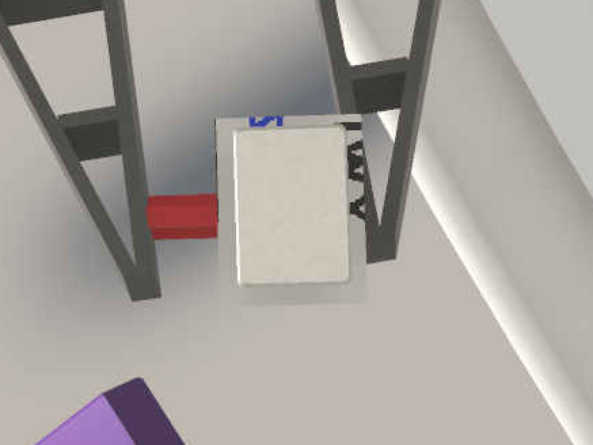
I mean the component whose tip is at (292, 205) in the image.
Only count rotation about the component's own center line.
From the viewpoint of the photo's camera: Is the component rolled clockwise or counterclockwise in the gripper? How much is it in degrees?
8° clockwise

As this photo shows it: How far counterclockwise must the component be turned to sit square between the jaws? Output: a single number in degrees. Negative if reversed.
8

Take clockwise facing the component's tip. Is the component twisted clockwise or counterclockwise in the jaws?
Clockwise

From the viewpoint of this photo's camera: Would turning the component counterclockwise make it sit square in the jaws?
Yes

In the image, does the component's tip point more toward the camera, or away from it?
Toward
